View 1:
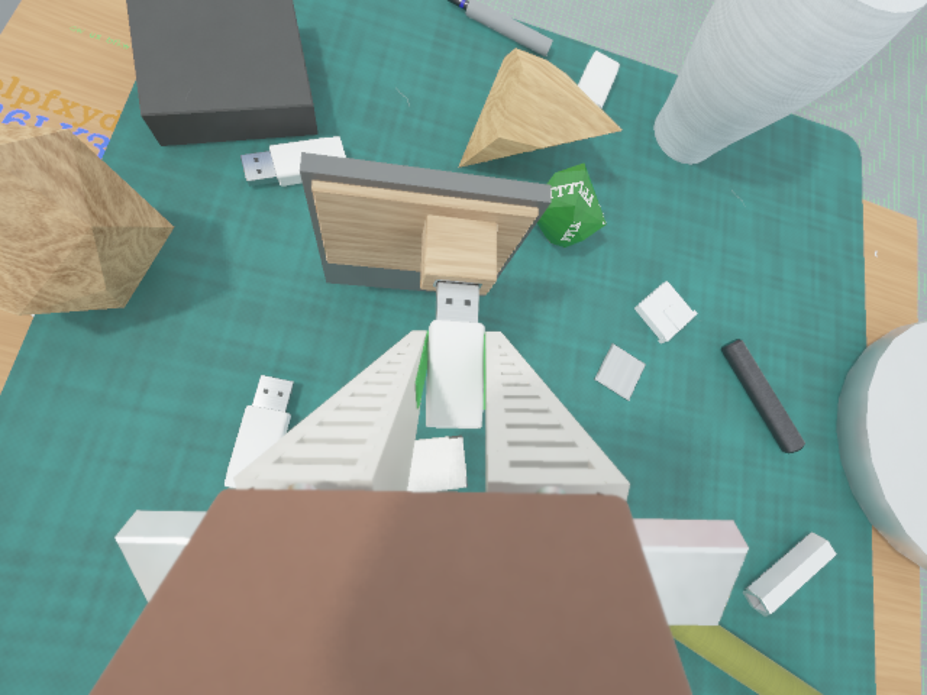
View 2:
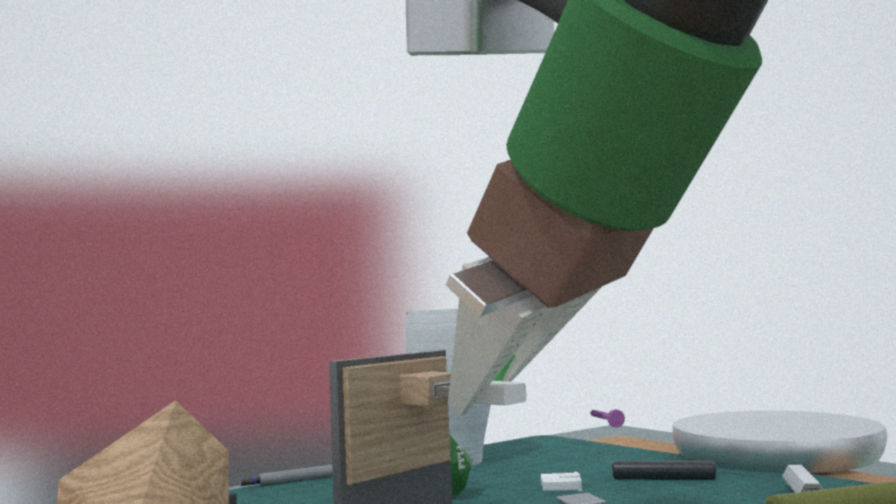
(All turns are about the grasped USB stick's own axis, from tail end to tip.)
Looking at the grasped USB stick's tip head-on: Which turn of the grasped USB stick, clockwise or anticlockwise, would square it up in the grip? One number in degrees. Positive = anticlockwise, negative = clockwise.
-13
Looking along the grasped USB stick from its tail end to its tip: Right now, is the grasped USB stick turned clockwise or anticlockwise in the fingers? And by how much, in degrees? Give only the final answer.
clockwise, 13°
